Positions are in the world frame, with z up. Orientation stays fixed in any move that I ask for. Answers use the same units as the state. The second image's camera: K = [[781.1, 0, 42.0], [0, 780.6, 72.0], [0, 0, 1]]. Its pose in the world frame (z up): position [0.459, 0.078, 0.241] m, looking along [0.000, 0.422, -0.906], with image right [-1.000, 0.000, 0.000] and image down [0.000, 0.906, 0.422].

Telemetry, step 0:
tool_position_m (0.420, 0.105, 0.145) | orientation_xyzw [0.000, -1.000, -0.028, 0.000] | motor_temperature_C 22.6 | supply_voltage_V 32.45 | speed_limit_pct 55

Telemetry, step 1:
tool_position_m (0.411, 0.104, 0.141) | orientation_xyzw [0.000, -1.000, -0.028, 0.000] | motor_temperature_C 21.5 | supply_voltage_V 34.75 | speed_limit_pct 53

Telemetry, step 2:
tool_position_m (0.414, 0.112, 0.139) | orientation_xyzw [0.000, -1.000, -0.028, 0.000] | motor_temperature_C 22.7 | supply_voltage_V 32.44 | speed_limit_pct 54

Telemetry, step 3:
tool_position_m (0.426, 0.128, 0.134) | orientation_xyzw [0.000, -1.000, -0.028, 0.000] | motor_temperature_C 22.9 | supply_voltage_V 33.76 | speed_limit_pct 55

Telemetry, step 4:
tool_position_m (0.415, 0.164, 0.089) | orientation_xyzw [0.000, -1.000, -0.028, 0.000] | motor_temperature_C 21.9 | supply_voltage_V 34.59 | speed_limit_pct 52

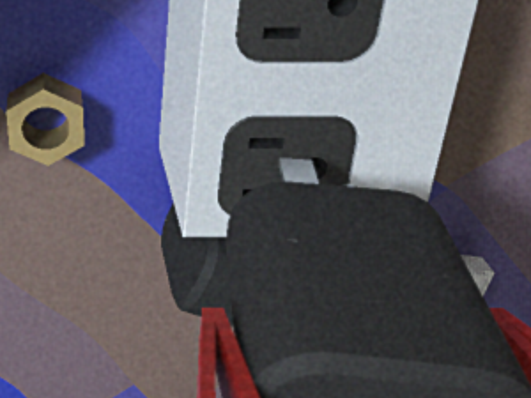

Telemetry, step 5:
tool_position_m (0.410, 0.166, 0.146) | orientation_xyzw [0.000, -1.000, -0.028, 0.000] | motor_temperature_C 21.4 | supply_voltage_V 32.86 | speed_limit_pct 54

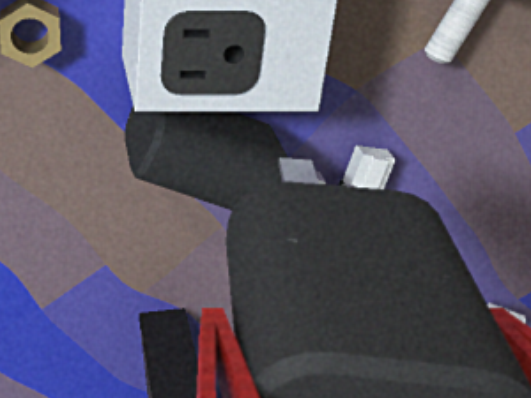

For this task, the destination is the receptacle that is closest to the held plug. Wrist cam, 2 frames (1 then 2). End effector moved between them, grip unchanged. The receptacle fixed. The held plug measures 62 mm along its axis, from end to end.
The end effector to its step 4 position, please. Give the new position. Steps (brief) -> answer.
Now at (0.410, 0.166, 0.146)
Move by (0.005, -0.002, -0.057)
x: 0.410 + 0.005 = 0.415
y: 0.166 - 0.002 = 0.164
z: 0.146 - 0.057 = 0.089
So: (0.415, 0.164, 0.089)

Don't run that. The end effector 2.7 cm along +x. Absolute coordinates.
(0.437, 0.166, 0.146)

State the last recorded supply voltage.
32.86 V
